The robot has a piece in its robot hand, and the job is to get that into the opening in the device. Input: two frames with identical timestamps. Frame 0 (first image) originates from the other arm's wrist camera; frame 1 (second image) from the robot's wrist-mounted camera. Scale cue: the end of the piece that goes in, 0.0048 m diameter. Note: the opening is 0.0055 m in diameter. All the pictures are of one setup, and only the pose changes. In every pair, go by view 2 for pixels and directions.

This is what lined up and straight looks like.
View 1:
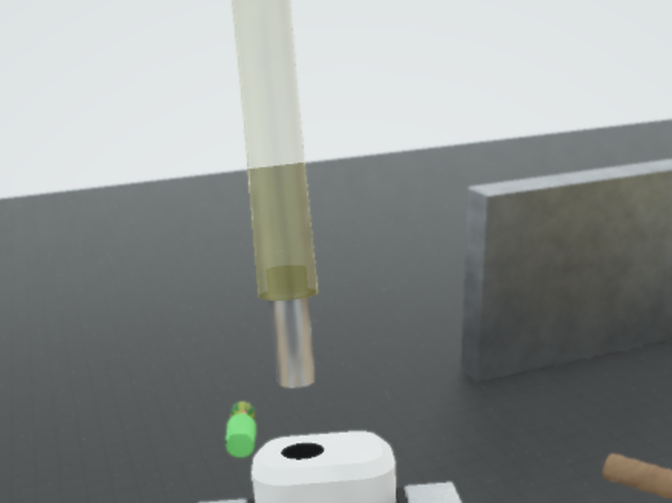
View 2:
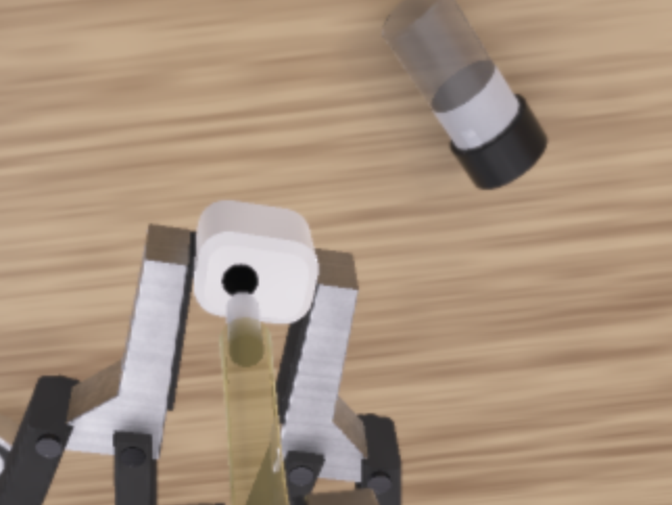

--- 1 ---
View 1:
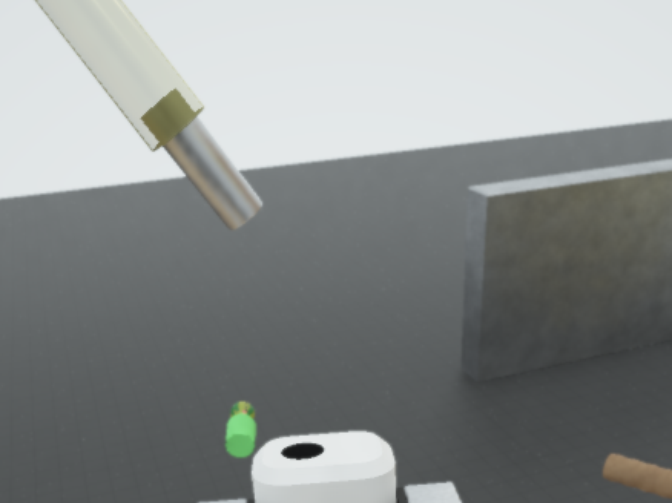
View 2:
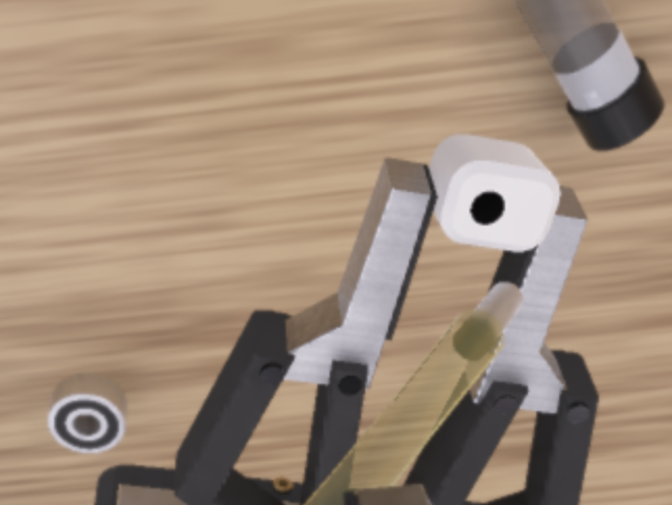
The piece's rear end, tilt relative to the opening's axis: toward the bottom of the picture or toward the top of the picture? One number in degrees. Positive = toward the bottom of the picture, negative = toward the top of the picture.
3.9

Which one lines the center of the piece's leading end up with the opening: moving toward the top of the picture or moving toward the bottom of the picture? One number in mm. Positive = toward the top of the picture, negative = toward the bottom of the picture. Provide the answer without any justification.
1.8

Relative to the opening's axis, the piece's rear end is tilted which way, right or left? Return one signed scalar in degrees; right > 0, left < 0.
-33.5
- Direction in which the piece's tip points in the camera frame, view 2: [0.49, -0.54, 0.68]

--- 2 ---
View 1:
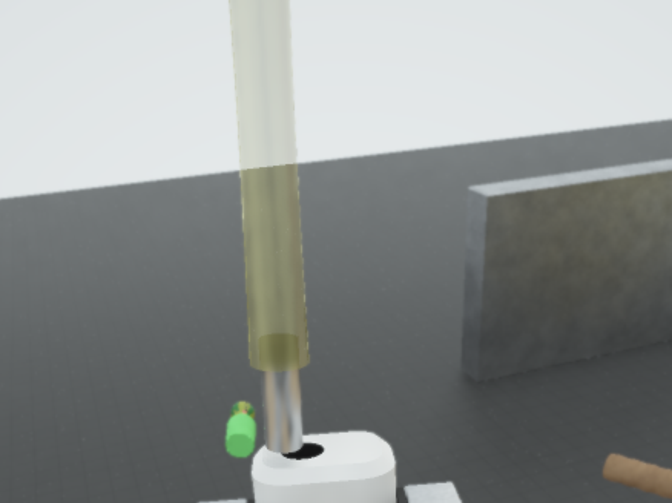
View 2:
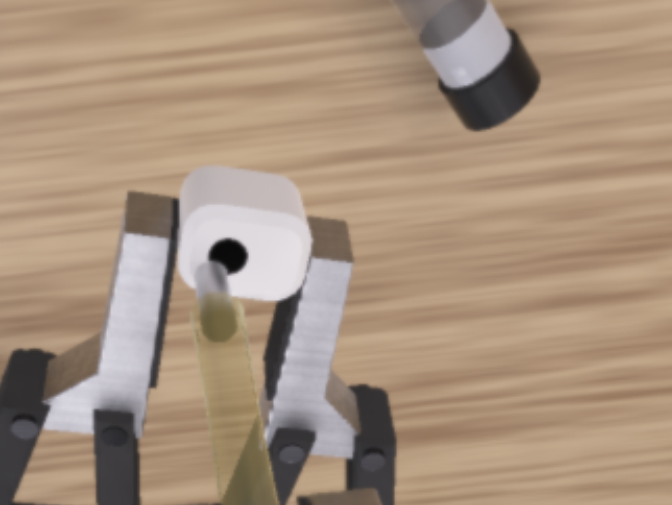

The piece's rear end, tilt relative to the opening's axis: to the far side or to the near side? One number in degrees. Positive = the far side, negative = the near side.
1.5

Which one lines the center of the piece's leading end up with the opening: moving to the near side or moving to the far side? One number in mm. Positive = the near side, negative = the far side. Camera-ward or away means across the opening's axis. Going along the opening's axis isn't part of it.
1.8

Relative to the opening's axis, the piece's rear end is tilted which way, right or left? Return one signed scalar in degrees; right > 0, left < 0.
2.3
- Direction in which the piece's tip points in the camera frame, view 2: [-0.14, -0.63, 0.77]

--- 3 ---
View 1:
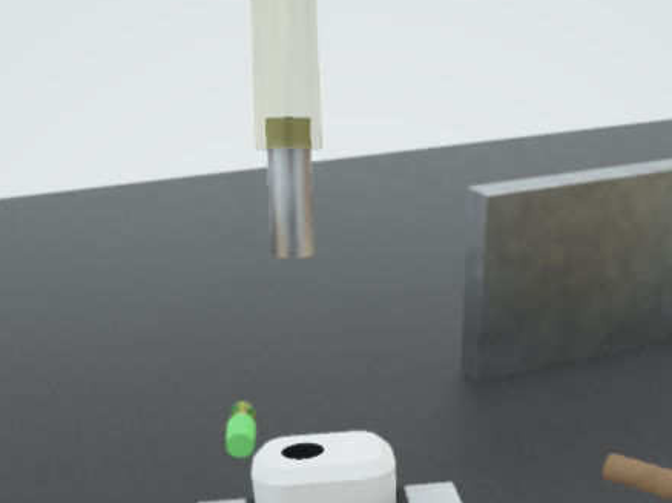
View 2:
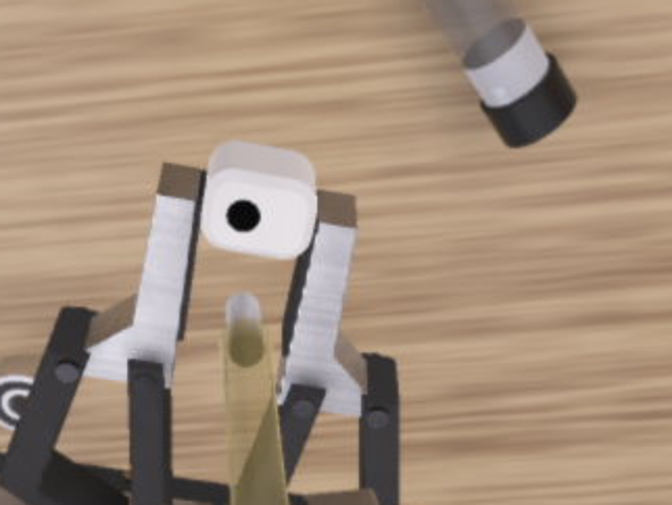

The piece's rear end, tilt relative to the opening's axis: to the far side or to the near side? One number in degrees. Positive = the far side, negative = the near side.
-2.0

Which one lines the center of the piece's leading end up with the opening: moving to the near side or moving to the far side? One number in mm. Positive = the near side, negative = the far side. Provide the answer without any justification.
3.8

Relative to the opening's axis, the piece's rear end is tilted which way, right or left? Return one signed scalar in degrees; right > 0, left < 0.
3.3
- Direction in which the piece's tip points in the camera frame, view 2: [-0.07, -0.55, 0.83]

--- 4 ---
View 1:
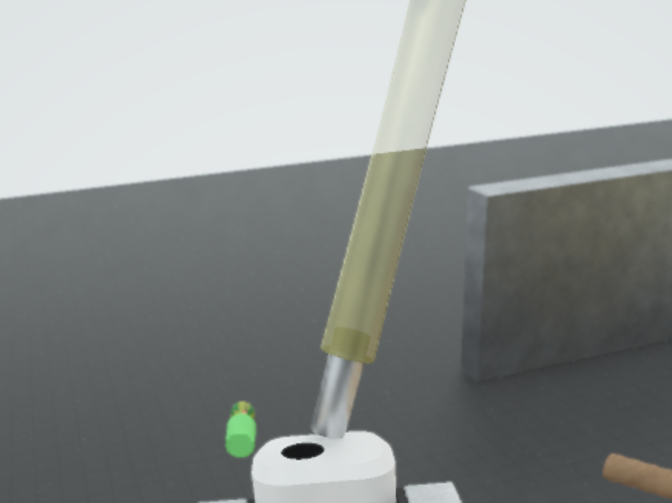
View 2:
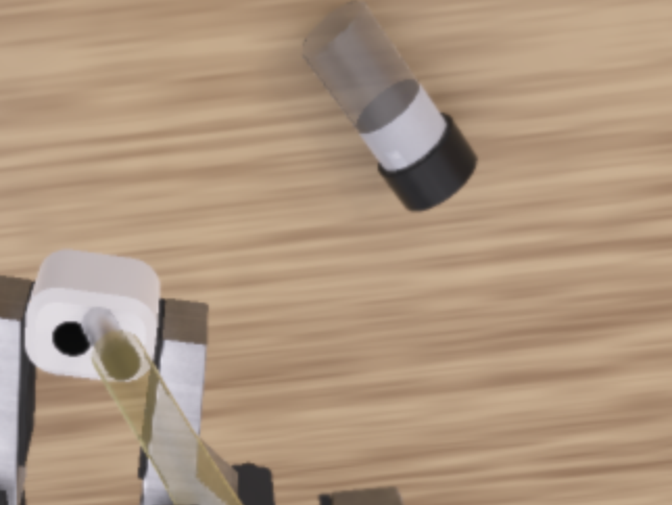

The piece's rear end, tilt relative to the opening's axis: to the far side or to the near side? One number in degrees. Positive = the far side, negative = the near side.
-5.7

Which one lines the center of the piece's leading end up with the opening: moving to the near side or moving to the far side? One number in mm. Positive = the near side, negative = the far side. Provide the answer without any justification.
-4.1

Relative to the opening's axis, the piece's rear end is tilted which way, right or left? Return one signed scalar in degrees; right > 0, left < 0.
17.5
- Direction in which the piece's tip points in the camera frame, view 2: [-0.38, -0.51, 0.77]
